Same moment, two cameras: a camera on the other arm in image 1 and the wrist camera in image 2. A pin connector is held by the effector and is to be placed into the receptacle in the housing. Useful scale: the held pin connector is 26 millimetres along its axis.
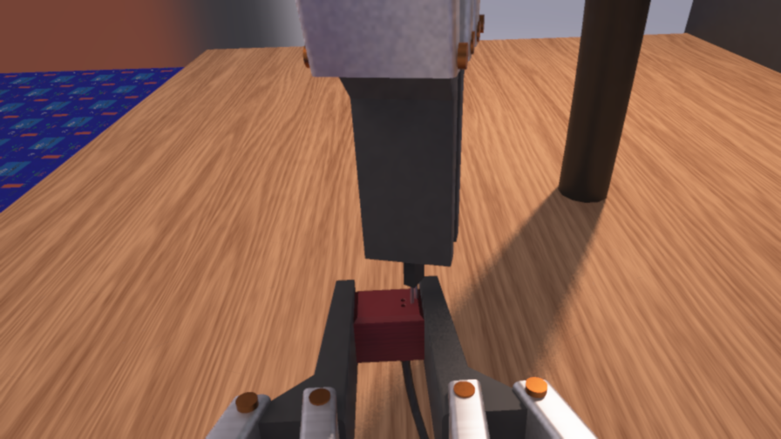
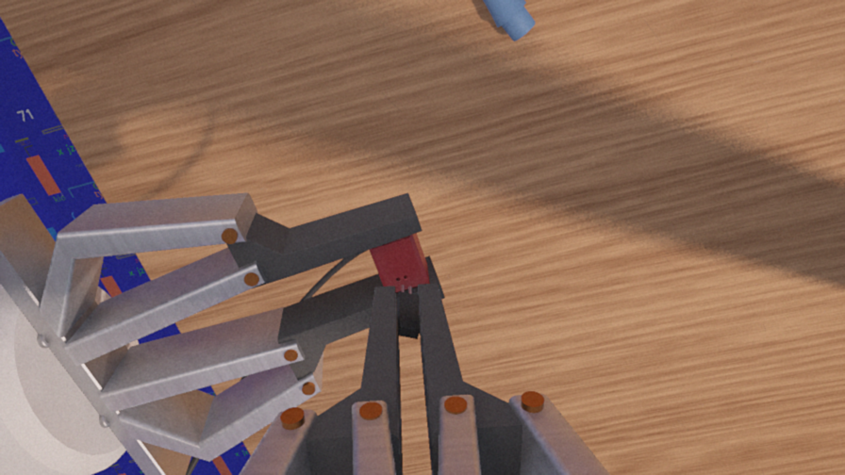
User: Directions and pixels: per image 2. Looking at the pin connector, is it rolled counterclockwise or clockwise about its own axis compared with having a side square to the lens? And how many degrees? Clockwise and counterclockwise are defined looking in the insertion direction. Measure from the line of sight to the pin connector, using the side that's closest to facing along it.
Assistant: clockwise, 17°
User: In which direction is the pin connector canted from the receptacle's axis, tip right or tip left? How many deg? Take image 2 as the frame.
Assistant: 0°
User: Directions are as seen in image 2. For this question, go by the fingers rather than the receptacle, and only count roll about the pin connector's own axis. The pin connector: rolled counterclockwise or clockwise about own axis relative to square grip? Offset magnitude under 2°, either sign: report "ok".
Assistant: clockwise
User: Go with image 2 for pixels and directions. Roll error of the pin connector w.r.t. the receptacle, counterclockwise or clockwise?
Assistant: clockwise
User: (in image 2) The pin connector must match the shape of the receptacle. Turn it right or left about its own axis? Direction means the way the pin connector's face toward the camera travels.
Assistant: left
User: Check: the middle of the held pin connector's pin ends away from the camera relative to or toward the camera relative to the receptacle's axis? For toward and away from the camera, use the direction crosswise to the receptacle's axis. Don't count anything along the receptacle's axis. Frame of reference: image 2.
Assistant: away
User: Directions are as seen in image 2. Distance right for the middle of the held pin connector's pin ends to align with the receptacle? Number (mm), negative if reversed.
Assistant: -1.3
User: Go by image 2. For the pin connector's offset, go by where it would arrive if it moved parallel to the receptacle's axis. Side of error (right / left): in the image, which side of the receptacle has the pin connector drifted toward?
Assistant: Right
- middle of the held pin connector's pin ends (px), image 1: (414, 300)
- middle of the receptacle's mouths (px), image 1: (403, 302)
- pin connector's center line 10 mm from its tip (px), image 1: (414, 271)
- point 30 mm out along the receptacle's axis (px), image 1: (400, 211)
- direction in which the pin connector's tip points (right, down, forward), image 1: [0.02, 0.88, 0.47]
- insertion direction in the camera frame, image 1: [0.04, 0.88, 0.47]
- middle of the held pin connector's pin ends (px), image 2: (406, 286)
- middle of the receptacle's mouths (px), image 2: (401, 278)
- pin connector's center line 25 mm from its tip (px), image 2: (408, 331)
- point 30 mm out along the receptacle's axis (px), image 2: (404, 331)
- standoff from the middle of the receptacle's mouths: 0.3 mm
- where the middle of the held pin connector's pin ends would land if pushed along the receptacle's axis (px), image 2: (406, 286)
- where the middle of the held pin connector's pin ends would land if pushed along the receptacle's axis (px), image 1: (414, 301)
